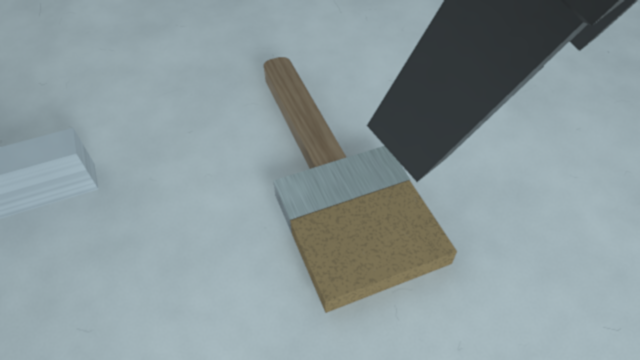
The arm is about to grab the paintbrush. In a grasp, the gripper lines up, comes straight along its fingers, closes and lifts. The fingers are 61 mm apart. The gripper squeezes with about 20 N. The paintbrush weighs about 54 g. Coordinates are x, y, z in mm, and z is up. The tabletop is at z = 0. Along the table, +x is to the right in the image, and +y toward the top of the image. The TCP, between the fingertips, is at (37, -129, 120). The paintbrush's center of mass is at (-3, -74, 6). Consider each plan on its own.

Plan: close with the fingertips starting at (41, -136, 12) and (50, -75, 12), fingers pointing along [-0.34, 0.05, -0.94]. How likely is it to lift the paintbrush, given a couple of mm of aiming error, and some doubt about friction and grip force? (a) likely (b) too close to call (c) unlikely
c

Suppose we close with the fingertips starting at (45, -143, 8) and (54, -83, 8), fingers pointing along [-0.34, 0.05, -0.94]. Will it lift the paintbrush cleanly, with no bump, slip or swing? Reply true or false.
false
